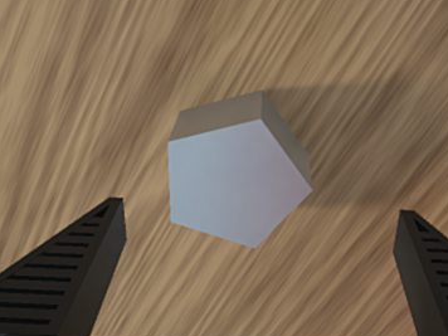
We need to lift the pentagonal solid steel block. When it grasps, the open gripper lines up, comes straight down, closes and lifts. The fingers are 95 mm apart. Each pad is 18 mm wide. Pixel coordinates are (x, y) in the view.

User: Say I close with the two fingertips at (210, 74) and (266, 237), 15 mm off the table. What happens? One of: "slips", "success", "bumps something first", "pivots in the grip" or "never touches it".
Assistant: success
